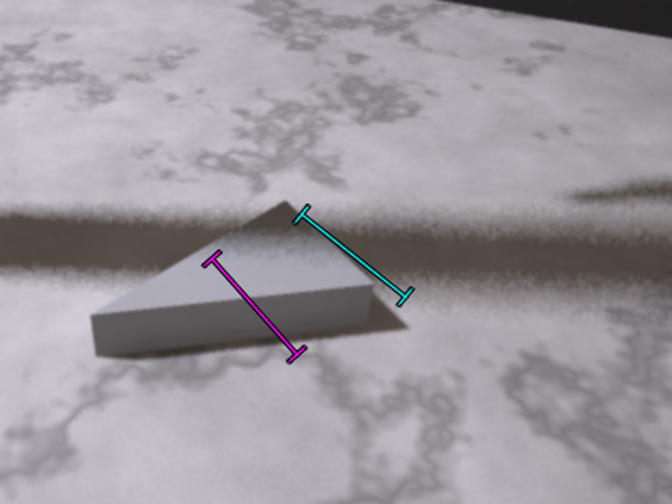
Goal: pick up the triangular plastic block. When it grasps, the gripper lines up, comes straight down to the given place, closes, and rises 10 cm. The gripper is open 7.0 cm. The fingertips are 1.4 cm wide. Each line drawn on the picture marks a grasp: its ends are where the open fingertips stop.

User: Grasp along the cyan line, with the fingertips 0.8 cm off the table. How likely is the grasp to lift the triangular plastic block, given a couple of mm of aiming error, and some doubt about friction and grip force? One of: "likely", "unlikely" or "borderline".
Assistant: unlikely
